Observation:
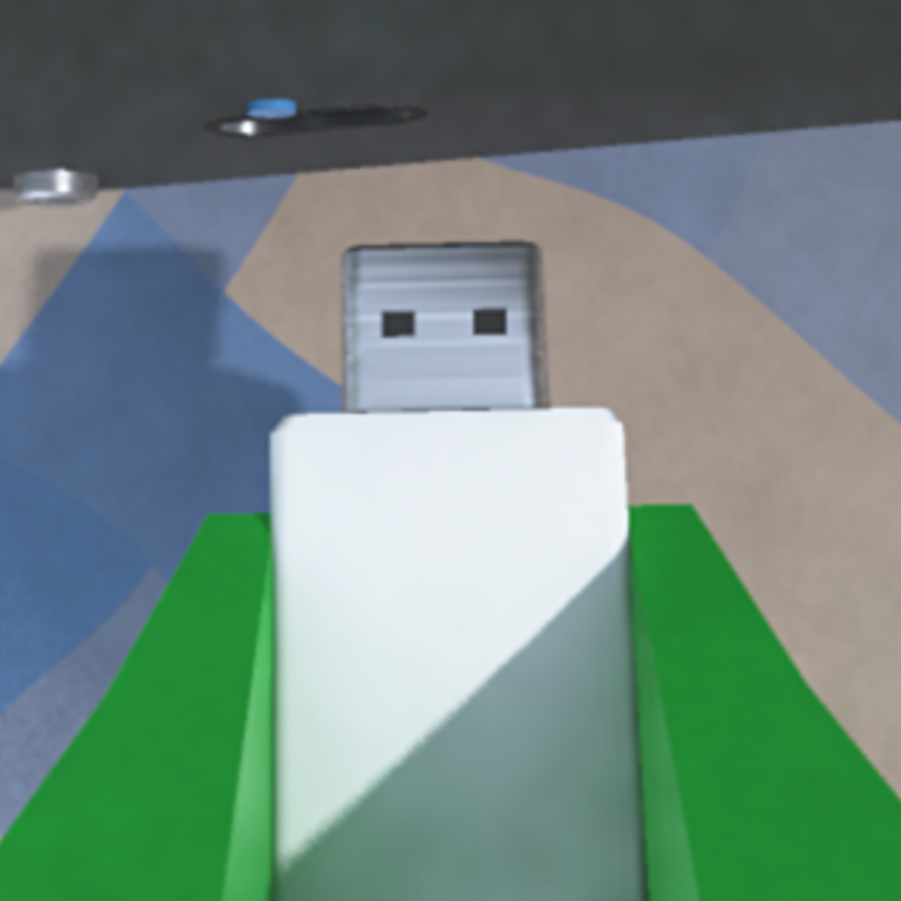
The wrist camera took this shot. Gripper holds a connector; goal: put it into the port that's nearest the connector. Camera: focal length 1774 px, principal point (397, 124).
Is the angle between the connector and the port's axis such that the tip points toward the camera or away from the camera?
Away
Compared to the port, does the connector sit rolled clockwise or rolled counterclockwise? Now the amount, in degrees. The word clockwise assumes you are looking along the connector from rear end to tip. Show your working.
Across its tip, its midline runs from (342, 250) to (542, 245)
Matched to the port, that would run from (350, 258) to (537, 238)
So it's rolled about 20° clockwise
Final answer: Clockwise, 20°
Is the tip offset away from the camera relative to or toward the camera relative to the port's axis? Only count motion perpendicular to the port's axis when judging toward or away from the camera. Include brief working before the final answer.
Tip at (442, 248), port at (314, 120)
Gap along the axis ≈ 6.5 mm
Pushed straight in, it lands at (437, 92)
Its miss has a component of 25.6 px toward the camera
Scale that way ≈ 4.41 px/mm
Offset = 25.6 / 4.41 = 5.8 mm
Final answer: Toward
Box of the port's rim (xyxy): [220, 107, 411, 133]
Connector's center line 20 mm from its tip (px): (455, 765)
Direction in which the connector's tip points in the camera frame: [-0.02, -0.96, 0.29]
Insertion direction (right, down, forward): [-0.03, -0.98, 0.18]
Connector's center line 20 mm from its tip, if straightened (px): (458, 759)
